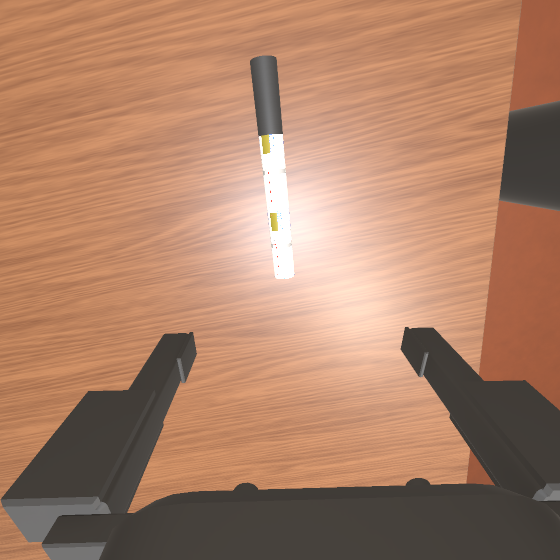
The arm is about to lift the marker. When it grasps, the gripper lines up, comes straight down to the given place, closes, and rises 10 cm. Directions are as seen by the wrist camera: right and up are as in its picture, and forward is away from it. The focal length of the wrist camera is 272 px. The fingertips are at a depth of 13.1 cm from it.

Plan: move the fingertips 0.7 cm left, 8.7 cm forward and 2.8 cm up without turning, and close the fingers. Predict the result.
It slips out of the fingers as they lift.
